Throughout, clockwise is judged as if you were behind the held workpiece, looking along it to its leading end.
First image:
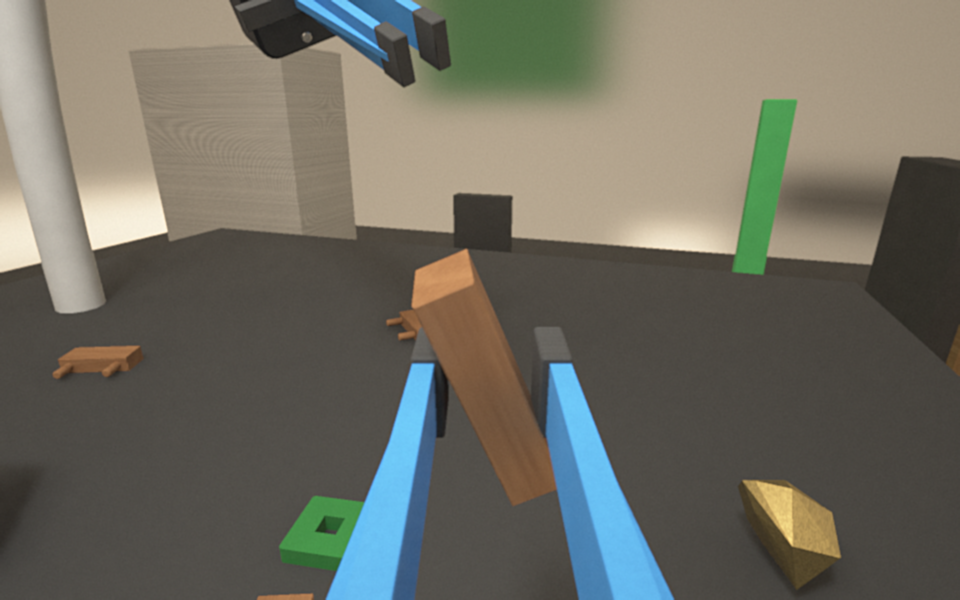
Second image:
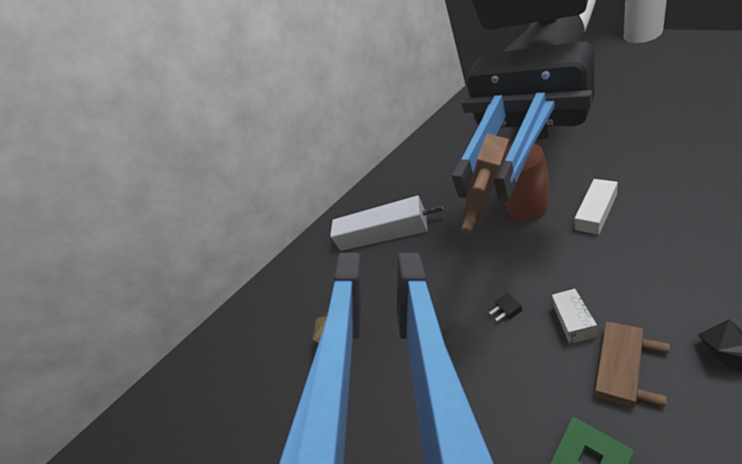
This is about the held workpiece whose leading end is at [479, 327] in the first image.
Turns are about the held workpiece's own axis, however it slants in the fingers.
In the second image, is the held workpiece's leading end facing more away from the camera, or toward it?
Toward
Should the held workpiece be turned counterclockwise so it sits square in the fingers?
No
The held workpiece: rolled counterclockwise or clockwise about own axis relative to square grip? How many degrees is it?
Counterclockwise, 22°
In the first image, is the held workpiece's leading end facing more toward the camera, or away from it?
Away
